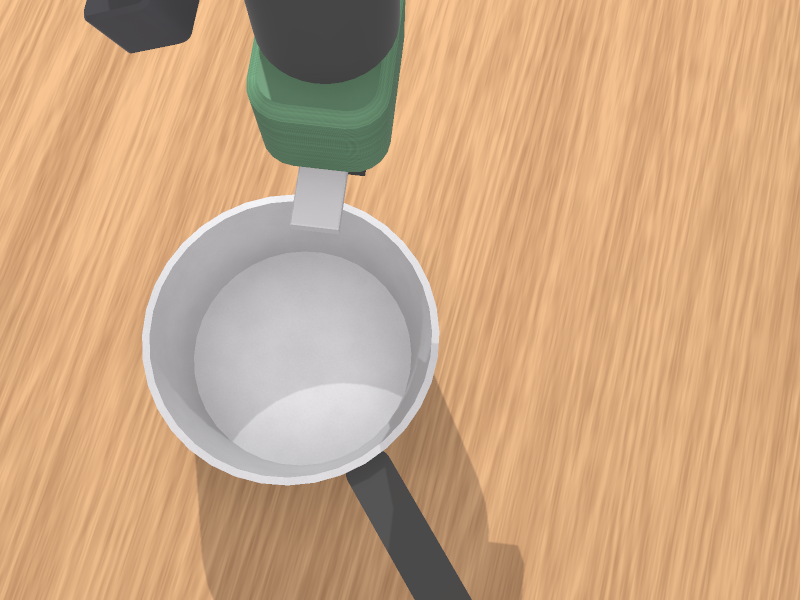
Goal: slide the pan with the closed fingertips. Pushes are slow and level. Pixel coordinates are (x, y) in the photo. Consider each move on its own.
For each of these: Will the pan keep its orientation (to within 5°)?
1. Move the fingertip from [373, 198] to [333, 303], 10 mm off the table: Yes
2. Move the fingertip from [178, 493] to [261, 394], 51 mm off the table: Yes
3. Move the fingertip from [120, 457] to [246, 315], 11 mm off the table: No
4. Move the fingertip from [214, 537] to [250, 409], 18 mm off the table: No
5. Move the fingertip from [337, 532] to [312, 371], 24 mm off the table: Yes
